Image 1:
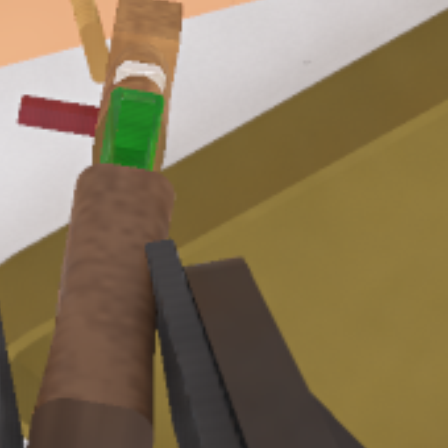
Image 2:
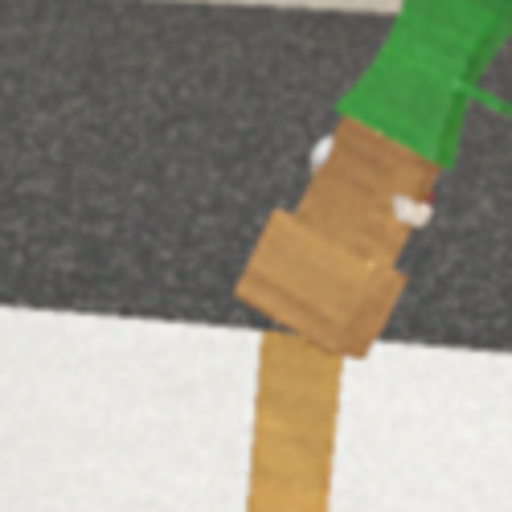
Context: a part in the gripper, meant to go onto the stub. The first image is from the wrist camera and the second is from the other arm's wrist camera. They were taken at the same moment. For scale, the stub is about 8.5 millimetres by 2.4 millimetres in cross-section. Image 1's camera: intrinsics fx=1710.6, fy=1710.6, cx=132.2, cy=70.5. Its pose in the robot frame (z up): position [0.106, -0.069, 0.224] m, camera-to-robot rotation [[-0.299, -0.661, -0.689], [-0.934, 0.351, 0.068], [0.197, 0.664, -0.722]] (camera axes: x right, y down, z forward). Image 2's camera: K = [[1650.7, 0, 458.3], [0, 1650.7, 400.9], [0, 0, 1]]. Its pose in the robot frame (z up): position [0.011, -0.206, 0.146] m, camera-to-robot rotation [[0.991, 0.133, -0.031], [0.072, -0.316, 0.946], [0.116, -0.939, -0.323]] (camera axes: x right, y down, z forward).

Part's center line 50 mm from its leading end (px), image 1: (100, 354)
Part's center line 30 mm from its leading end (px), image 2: (445, 35)
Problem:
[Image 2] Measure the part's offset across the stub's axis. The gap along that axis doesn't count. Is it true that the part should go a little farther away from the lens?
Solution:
Yes
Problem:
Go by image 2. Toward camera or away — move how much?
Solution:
4.3 mm away from the camera.
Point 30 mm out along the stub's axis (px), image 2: (331, 24)
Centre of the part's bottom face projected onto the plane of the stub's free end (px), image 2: (296, 354)
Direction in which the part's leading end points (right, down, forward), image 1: [0.07, -0.45, 0.89]
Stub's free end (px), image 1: (97, 53)
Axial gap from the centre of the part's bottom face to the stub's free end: 2.5 mm
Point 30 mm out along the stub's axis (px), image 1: (159, 278)
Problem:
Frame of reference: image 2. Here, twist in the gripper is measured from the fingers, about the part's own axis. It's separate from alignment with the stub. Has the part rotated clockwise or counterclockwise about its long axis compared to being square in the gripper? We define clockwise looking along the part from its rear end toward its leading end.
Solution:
Clockwise
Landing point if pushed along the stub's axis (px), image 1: (137, 37)
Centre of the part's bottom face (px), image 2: (299, 328)
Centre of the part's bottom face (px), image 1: (142, 53)
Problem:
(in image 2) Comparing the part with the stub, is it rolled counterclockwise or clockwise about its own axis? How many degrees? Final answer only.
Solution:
Clockwise, 19.2 degrees
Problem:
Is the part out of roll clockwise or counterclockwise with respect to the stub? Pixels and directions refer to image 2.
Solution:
Clockwise
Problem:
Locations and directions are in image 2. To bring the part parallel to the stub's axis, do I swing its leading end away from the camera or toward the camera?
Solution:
Away
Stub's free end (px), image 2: (302, 340)
